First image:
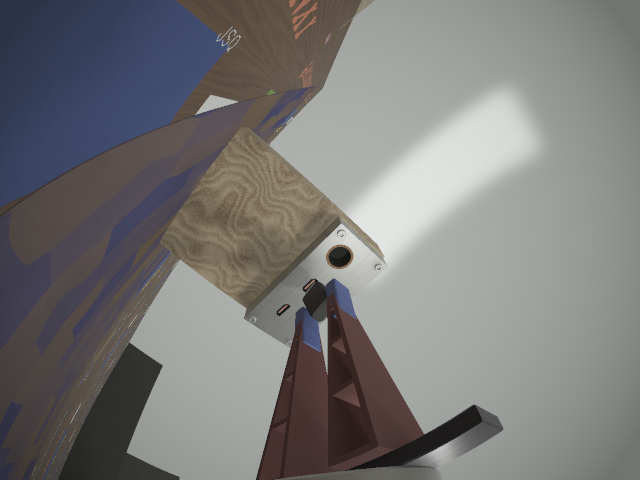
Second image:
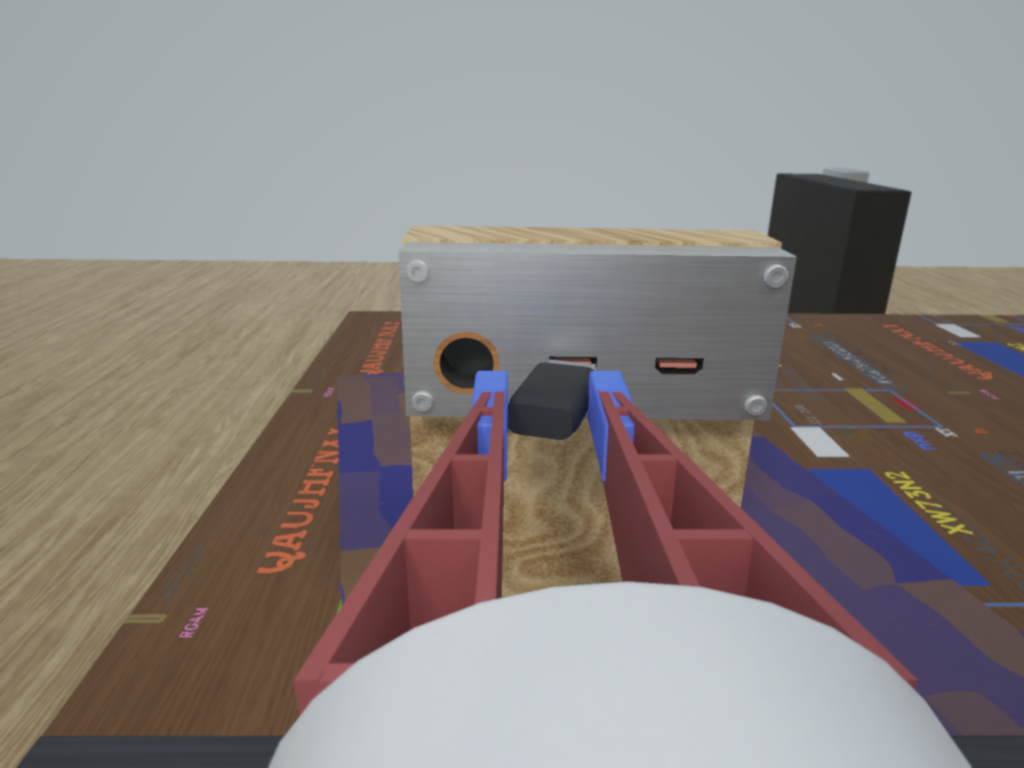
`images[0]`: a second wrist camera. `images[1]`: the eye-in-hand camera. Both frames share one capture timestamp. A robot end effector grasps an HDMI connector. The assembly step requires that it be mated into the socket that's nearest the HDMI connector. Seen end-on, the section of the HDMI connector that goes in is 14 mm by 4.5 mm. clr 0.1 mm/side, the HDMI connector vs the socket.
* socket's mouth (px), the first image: (309, 285)
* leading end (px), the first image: (311, 289)
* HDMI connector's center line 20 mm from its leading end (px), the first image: (317, 299)
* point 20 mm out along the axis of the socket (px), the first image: (310, 300)
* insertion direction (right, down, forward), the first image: [-0.06, -0.40, 0.91]
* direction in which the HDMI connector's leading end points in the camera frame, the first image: [-0.24, -0.17, 0.96]
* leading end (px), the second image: (572, 368)
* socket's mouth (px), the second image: (572, 364)
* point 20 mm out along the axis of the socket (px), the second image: (578, 388)
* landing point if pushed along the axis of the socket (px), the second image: (571, 362)
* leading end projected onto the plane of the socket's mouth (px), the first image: (310, 285)
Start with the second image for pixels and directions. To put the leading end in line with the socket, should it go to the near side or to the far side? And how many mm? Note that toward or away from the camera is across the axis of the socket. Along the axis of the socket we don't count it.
1.0 mm to the far side
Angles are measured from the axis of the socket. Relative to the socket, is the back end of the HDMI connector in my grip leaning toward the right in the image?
No
